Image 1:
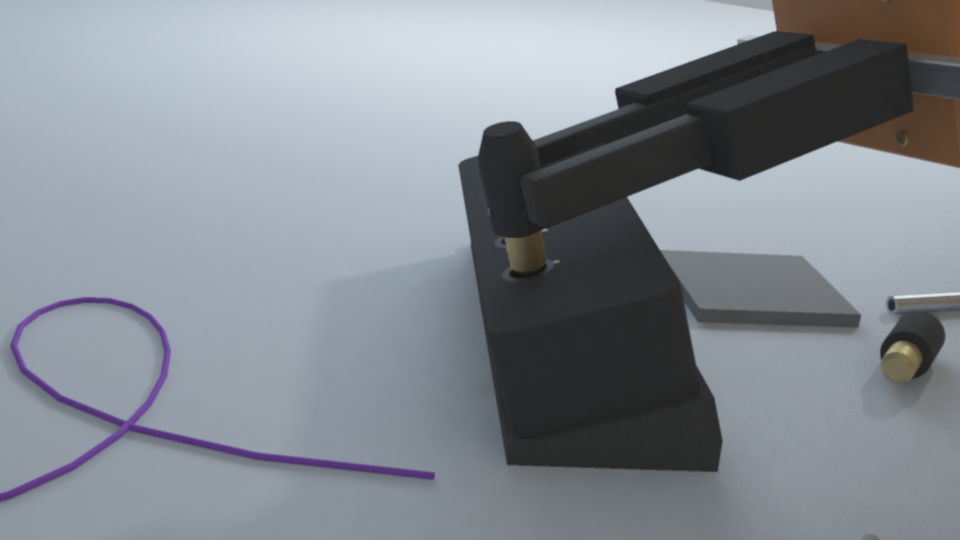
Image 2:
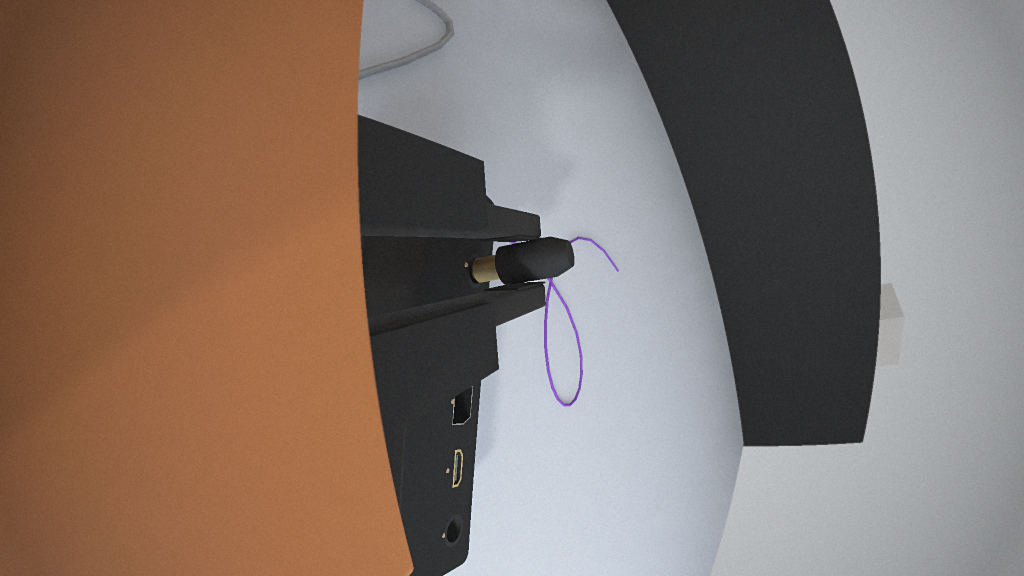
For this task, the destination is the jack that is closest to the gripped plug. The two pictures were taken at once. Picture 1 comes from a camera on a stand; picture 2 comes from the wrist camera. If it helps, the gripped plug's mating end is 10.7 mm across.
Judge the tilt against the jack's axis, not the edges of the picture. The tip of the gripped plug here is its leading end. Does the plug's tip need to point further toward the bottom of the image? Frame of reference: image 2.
No
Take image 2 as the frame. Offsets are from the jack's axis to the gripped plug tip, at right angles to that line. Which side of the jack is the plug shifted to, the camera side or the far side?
The camera side, 0.7 mm.
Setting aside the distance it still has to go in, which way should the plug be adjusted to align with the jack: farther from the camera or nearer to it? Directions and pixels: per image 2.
Farther
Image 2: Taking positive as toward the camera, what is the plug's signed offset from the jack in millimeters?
+0.7 mm
